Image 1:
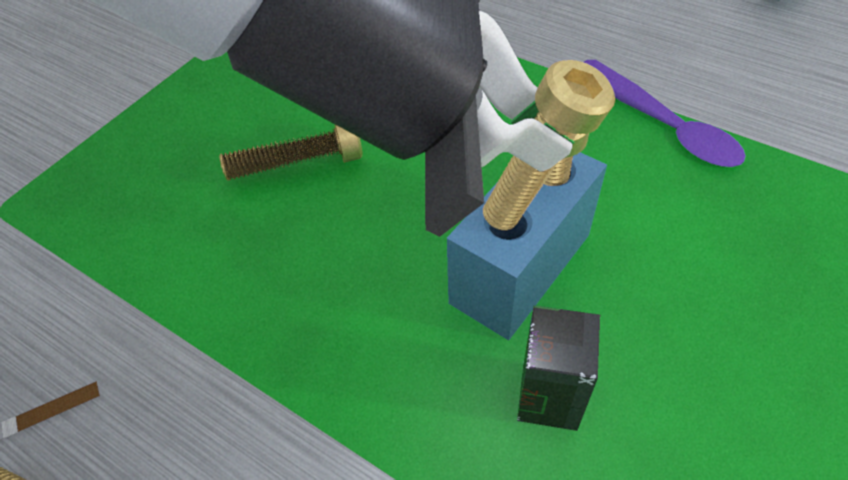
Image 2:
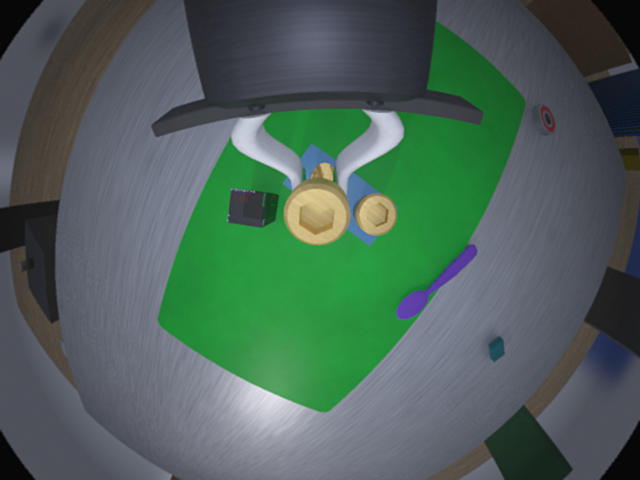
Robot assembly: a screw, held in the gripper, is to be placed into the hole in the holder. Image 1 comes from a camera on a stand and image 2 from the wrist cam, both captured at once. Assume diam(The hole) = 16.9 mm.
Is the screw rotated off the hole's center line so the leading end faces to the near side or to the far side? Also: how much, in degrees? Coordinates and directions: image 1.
Far side, 1°
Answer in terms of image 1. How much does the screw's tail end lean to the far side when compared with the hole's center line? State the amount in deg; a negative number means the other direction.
-1
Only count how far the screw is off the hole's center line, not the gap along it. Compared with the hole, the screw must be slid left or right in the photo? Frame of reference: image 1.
Right
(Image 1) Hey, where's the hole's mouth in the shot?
(508, 221)
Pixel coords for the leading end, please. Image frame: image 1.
(499, 215)
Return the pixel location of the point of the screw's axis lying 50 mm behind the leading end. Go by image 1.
(548, 137)
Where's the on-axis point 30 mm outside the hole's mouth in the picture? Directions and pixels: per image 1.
(512, 173)
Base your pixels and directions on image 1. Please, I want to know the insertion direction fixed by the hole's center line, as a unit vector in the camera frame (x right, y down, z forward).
[0.04, 0.60, 0.80]
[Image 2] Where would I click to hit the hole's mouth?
(324, 180)
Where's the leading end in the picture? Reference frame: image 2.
(324, 174)
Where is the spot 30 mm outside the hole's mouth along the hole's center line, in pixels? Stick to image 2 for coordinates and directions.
(325, 175)
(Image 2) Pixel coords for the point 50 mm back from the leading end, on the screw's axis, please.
(320, 195)
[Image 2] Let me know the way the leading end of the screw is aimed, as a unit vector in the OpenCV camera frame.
[0.07, -0.49, 0.87]
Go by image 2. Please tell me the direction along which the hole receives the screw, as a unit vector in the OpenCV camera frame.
[0.02, -0.20, 0.98]
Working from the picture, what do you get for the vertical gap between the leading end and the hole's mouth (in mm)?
4.0 mm
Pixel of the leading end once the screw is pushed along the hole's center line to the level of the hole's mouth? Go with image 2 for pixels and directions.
(324, 174)
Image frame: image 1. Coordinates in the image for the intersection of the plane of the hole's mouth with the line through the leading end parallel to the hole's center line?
(499, 221)
